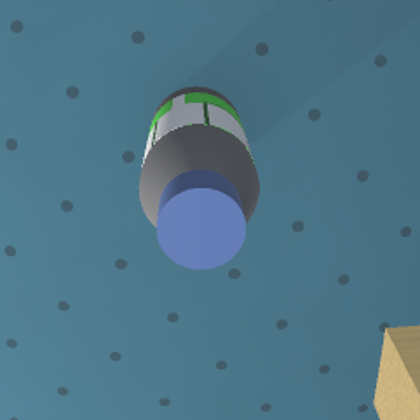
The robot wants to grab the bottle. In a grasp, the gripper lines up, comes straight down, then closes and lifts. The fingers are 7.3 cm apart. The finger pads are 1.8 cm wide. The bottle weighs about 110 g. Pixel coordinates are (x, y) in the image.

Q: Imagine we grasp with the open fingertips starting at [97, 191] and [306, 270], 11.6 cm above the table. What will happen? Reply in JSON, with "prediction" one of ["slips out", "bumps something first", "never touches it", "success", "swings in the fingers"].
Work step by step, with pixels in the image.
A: Way in: clear.
The fingers overlap it by 0.5 cm from their tips.
Width at the pads: 2.7 cm
Once gripped, the pads press on it head-on.
Weight: about 110 g
Center of mass: [197, 163], 0.3 cm horizontally from the middle of where it's gripped
The pads can hold that.
Answer: {"prediction": "success"}
